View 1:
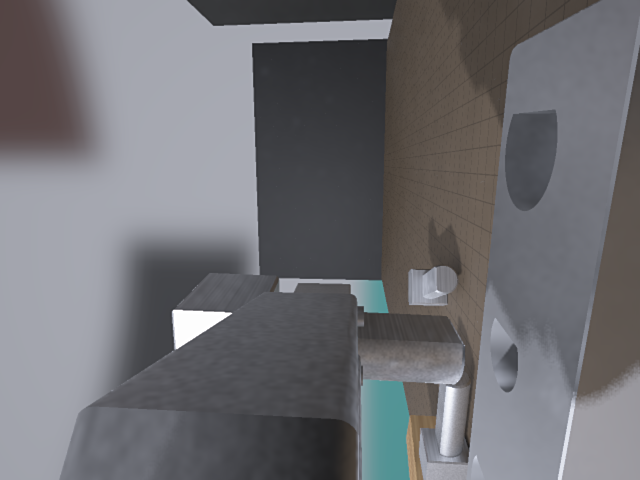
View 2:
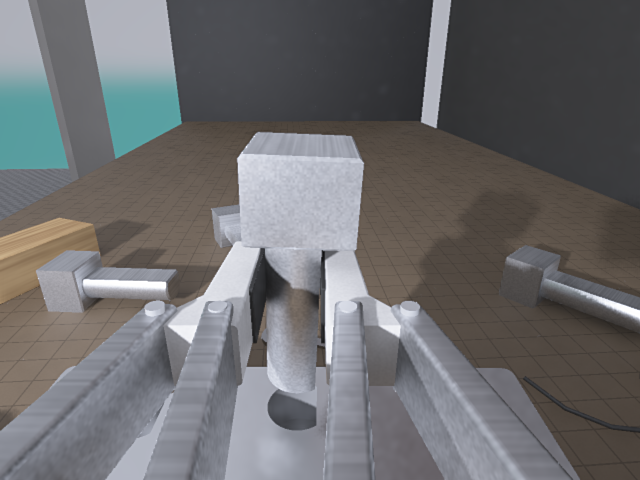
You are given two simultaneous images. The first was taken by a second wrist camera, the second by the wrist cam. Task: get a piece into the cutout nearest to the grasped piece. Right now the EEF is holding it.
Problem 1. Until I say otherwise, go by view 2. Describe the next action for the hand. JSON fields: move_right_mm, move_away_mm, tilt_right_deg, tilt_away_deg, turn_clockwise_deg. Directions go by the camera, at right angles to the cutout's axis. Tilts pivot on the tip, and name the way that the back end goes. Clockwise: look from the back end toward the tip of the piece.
{"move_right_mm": 0.0, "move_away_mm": -2.1, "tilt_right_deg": -2, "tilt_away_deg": 2, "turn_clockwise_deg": 0}
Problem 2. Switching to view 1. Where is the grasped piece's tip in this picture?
(455, 347)
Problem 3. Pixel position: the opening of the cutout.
(503, 351)
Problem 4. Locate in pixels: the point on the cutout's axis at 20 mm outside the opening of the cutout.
(439, 349)
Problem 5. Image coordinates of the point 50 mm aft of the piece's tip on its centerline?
(305, 339)
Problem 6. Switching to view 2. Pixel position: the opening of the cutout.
(298, 404)
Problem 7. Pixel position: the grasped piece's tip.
(297, 372)
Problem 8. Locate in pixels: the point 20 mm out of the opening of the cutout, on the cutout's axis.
(297, 364)
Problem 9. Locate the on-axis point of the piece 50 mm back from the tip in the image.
(300, 258)
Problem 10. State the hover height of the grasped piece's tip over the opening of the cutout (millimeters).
14.6 mm
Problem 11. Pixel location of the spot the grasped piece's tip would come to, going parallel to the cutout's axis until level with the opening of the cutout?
(298, 400)
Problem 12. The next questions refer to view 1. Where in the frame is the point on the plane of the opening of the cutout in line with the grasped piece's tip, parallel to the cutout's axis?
(500, 348)
